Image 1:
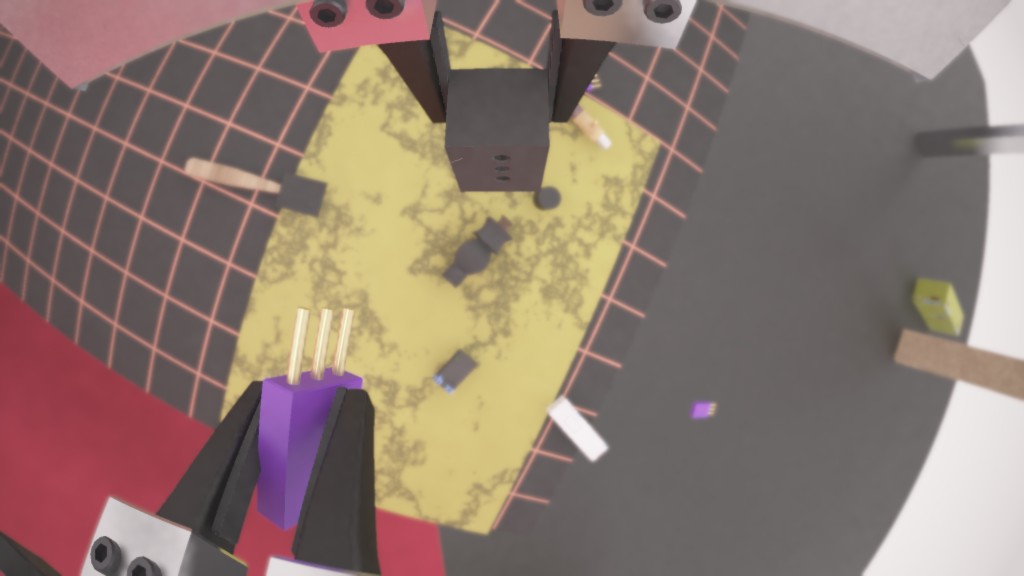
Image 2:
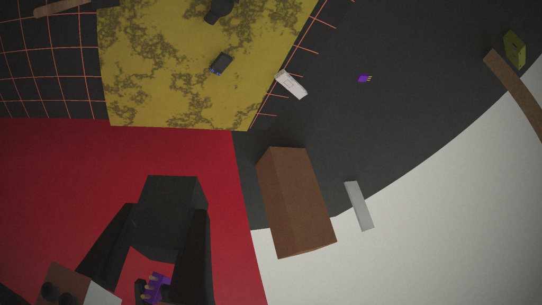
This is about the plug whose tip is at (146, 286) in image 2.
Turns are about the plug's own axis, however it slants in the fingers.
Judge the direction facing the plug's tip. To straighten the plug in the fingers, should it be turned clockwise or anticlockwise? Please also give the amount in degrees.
16° anticlockwise
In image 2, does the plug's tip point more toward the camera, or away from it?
Toward
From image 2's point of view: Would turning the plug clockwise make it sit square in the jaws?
No
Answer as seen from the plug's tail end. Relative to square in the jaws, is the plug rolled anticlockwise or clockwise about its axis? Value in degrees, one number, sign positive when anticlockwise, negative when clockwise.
+16
